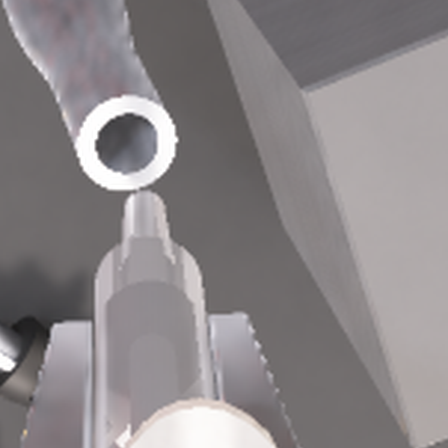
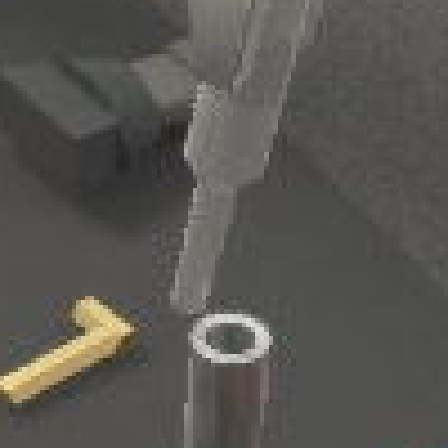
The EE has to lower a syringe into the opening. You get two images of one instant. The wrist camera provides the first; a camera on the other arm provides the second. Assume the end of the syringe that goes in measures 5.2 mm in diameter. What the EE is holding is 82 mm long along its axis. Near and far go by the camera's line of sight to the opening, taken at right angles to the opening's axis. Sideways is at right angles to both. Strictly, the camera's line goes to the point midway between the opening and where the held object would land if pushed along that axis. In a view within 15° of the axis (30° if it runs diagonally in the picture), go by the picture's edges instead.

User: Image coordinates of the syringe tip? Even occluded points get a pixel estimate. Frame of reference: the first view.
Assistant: (144, 210)
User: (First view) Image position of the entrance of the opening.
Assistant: (127, 143)
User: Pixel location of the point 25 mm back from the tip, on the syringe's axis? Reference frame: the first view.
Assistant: (149, 302)
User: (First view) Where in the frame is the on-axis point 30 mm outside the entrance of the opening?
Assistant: (185, 273)
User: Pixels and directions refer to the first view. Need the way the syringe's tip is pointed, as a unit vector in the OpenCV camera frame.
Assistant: [-0.04, -0.47, 0.88]
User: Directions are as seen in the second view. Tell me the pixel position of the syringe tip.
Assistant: (187, 304)
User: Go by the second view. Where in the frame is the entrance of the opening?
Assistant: (230, 338)
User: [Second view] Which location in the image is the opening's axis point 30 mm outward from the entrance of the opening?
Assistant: (243, 139)
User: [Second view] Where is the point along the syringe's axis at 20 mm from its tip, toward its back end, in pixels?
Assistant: (222, 169)
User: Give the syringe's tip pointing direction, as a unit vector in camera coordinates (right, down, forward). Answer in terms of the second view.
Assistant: [-0.17, 0.76, 0.62]
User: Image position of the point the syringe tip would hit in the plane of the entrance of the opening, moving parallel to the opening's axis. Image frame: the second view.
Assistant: (186, 323)
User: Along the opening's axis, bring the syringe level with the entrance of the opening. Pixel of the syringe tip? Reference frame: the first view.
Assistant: (139, 197)
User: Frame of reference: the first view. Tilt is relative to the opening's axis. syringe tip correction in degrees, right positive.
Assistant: -7
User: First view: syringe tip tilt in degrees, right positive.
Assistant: 7
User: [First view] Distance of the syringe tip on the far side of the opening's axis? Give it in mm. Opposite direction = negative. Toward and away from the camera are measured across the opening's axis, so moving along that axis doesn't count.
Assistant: +6.1
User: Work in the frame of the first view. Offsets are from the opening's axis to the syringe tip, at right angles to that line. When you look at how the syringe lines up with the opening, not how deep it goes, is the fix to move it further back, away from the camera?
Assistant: No
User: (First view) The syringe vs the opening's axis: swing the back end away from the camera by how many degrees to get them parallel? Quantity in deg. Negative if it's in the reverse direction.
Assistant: +8
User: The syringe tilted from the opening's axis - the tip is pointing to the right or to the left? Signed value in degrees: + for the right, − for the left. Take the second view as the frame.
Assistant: -10
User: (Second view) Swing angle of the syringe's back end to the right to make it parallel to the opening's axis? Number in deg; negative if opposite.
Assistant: -10
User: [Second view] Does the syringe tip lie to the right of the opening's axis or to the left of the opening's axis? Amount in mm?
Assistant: 5.7 mm left
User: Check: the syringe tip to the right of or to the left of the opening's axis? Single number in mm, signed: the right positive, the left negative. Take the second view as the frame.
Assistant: -5.7
